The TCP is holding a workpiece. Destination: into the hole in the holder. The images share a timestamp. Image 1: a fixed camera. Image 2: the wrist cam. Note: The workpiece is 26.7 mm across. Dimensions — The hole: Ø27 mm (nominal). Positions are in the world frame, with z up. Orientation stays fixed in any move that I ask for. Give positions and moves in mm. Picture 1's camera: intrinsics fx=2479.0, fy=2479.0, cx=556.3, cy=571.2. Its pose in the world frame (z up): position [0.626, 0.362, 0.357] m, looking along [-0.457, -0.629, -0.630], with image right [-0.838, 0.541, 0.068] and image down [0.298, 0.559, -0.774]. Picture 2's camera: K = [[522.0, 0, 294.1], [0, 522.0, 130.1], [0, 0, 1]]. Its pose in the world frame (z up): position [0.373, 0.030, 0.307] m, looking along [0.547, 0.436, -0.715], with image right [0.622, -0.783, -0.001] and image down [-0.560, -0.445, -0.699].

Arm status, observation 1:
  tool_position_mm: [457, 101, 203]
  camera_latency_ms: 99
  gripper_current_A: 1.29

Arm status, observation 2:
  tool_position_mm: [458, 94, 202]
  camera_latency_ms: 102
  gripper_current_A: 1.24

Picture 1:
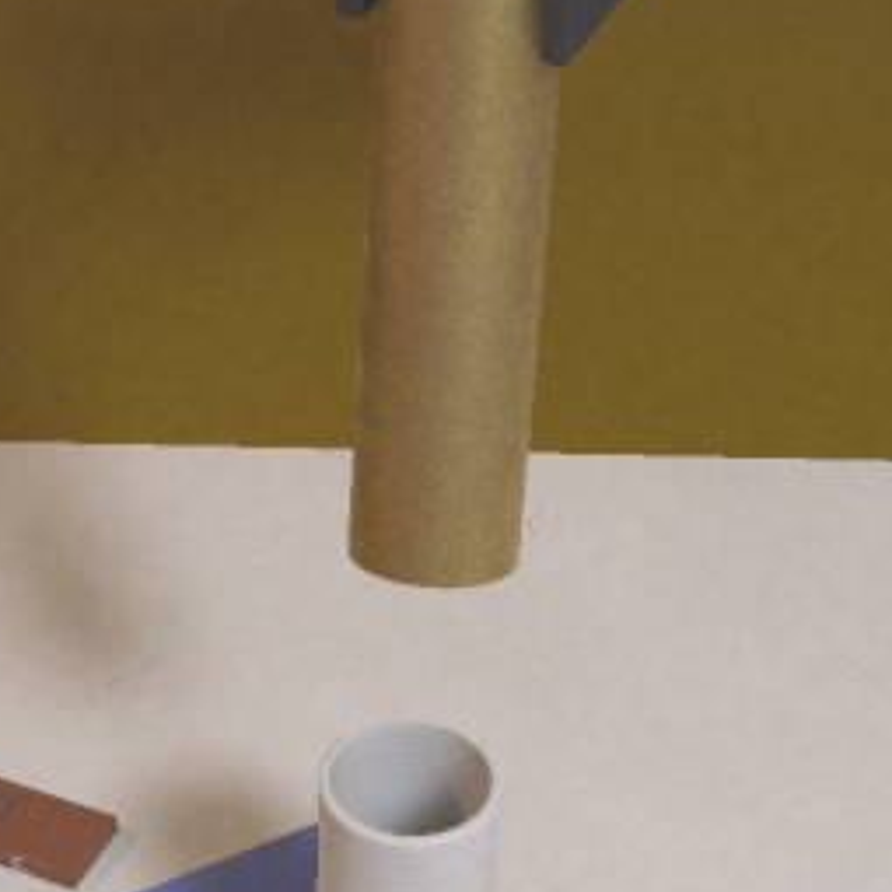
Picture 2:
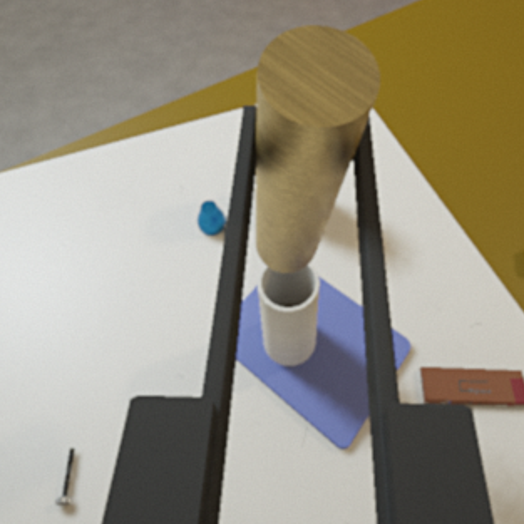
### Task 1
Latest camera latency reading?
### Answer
102 ms

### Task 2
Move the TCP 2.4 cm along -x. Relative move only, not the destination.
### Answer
[-24, 0, 0]
